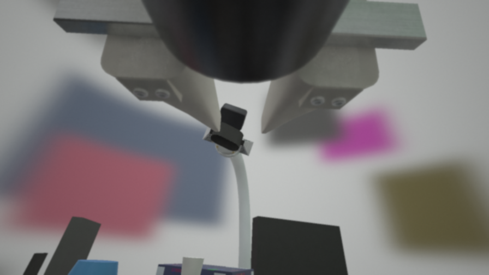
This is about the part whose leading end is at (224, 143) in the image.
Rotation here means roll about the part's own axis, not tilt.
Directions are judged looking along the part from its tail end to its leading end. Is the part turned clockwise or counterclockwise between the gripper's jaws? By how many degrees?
counterclockwise, 13 degrees

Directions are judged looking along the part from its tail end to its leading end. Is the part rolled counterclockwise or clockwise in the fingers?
counterclockwise

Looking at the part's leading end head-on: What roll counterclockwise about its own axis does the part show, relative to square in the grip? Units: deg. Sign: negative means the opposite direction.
-13
